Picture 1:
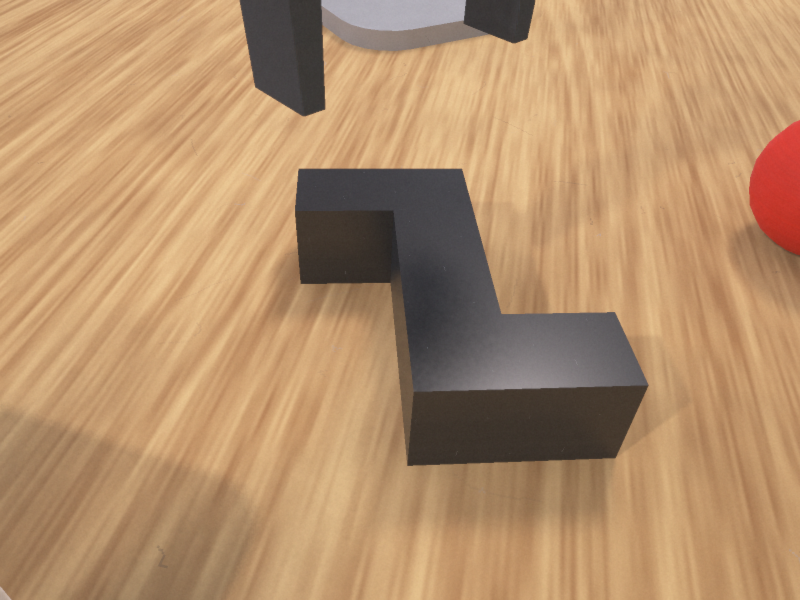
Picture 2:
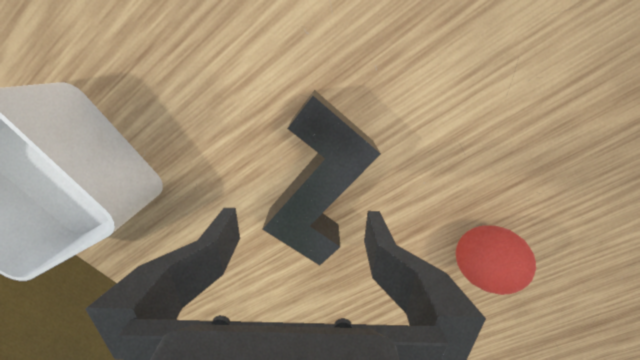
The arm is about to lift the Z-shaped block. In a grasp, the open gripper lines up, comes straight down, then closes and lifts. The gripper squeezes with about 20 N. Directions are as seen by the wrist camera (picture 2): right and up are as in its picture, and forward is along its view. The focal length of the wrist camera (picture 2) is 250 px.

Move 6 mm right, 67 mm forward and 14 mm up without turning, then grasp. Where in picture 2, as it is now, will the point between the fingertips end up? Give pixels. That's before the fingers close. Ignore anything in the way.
(315, 193)

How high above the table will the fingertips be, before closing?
31 mm

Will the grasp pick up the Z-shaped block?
Yes
